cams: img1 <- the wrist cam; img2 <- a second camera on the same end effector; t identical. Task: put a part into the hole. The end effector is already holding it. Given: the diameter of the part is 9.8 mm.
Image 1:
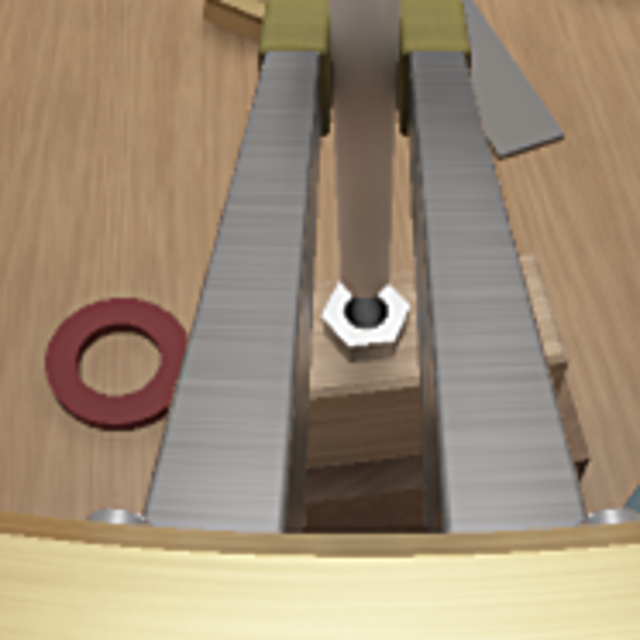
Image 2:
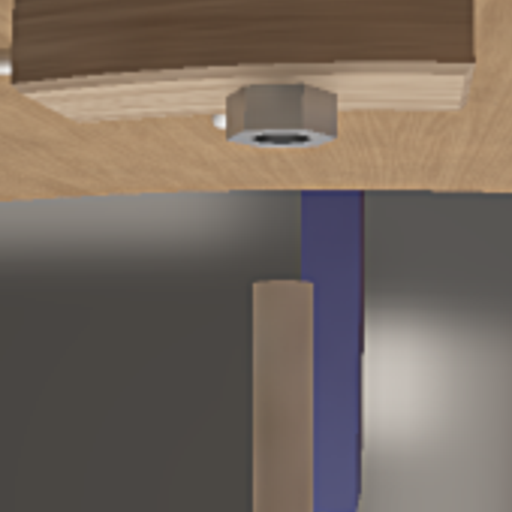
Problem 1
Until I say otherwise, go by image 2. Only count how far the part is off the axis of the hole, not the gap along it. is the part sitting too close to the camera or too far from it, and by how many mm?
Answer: too close to the camera, 7.5 mm

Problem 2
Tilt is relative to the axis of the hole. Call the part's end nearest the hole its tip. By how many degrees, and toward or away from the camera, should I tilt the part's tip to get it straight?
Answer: 6 degrees, toward the camera.

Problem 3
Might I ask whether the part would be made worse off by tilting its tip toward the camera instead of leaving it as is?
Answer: No
